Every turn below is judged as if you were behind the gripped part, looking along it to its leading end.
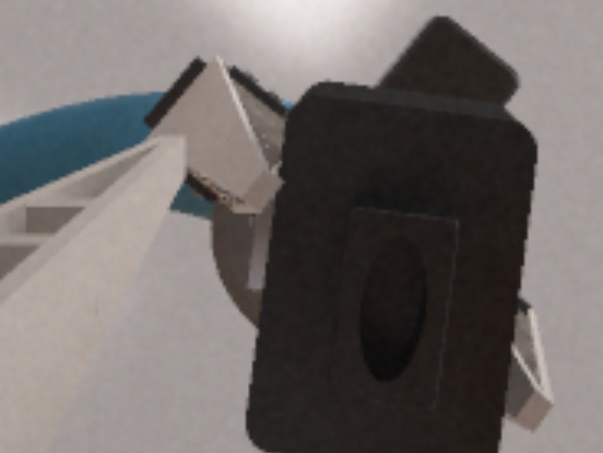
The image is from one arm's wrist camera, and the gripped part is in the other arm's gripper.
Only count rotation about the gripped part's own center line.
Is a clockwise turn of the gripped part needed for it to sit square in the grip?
No
